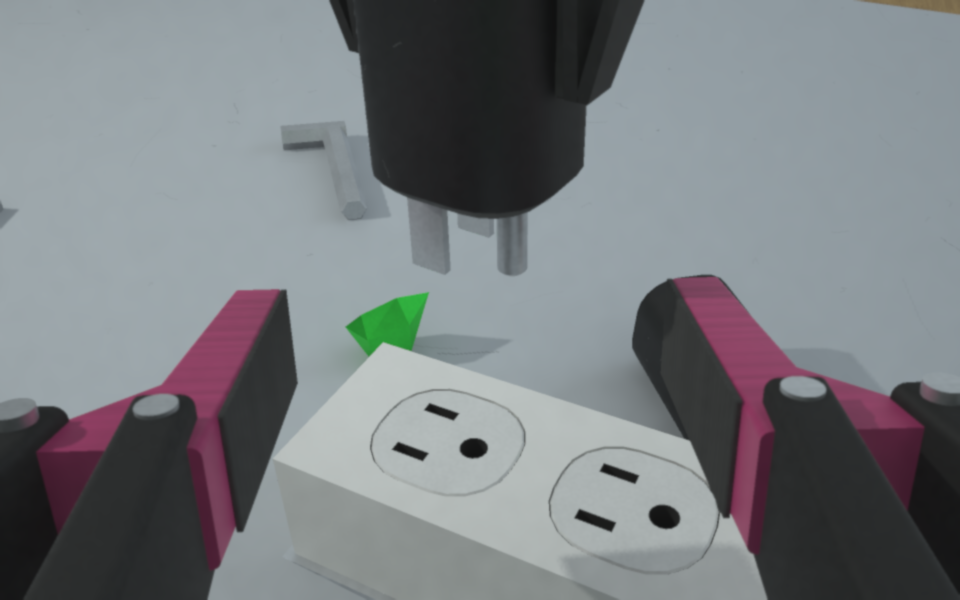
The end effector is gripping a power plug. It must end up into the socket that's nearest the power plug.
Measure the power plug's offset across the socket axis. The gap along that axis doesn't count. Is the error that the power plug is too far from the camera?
No
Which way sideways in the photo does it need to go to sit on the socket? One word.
left
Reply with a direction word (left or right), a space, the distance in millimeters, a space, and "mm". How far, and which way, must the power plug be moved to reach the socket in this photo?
left 7.4 mm
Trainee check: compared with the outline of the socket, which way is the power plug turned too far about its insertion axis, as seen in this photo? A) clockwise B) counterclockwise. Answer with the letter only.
A
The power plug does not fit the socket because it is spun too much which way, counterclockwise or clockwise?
clockwise
